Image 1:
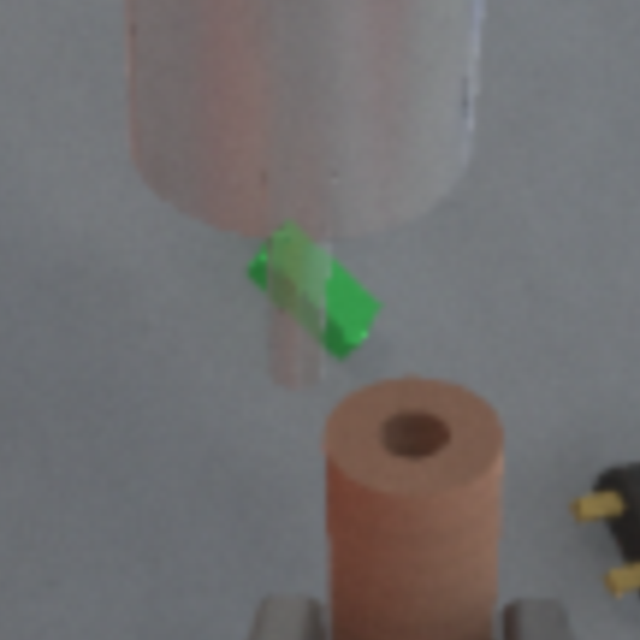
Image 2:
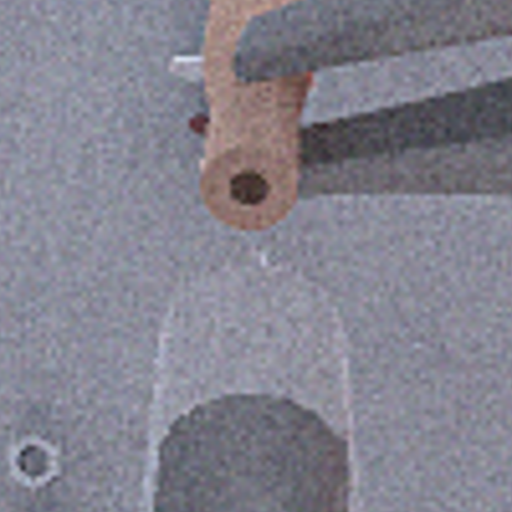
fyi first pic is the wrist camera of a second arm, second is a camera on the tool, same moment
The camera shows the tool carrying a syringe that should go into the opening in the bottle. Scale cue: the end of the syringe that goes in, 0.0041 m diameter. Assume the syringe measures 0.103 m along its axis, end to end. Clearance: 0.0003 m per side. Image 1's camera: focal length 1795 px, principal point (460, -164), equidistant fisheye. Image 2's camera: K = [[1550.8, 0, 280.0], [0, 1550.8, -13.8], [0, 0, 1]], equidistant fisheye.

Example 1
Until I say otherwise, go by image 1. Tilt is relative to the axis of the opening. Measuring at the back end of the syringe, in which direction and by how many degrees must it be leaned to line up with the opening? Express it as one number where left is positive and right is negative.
+2°
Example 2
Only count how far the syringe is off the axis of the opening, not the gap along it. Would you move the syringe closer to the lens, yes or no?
Yes
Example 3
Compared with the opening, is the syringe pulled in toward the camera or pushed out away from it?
Pushed out
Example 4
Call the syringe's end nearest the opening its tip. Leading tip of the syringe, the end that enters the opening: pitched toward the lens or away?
Away
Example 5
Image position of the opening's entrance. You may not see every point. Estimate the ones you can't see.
(413, 434)
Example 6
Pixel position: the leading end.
(295, 372)
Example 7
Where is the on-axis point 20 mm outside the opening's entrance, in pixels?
(415, 177)
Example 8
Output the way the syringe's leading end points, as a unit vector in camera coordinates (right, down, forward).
[-0.06, 0.90, 0.43]
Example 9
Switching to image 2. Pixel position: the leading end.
(253, 260)
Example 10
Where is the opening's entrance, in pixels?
(249, 188)
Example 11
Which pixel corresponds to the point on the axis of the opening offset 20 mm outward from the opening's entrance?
(242, 279)
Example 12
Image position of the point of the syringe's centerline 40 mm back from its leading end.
(251, 459)
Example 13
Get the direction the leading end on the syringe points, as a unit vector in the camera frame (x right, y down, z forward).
[-0.01, -0.32, 0.95]
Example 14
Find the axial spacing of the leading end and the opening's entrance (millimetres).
3.7 mm
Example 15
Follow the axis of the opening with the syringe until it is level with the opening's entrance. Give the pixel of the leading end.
(254, 244)
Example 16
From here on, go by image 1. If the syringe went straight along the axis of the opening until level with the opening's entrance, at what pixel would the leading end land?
(297, 415)
